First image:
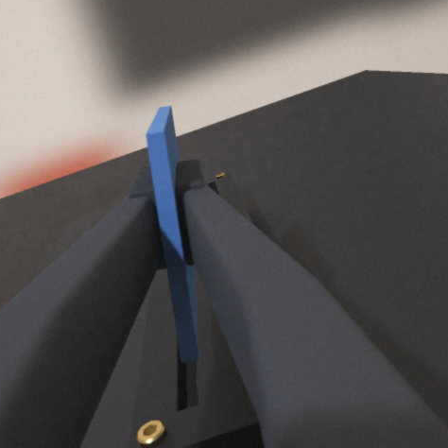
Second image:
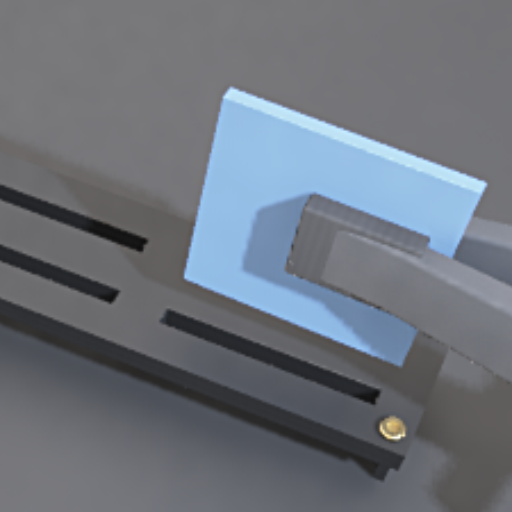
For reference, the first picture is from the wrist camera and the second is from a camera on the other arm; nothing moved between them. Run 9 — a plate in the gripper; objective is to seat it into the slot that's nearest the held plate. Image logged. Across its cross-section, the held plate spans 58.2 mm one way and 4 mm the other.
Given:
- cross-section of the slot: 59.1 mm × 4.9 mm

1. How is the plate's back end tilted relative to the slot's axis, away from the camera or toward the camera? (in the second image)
Away
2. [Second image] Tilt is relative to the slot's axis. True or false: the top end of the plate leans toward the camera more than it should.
False
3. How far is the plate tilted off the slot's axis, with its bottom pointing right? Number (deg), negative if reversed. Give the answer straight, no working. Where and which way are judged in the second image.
-3
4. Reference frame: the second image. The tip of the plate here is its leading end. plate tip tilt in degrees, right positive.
-3
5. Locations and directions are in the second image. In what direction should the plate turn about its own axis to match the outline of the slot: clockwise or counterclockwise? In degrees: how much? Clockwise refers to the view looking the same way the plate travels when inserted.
Counterclockwise, 1°
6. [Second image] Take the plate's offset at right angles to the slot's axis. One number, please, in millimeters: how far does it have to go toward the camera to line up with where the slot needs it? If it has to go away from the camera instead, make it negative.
+5 mm
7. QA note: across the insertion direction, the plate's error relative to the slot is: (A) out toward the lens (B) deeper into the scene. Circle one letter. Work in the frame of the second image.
B
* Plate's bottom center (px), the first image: (189, 300)
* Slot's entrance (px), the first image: (185, 339)
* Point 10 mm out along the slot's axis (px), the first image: (173, 306)
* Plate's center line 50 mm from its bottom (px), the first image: (162, 123)
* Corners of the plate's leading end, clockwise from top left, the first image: (182, 260), (194, 258), (199, 361), (181, 363)
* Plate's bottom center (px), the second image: (293, 317)
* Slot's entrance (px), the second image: (268, 355)
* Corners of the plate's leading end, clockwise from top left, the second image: (189, 269), (405, 356), (400, 367), (183, 279)
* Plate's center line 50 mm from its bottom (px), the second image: (350, 146)
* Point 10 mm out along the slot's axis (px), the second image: (274, 332)
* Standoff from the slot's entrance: 11 mm
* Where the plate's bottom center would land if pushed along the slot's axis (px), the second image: (286, 343)
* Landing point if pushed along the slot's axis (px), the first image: (203, 338)
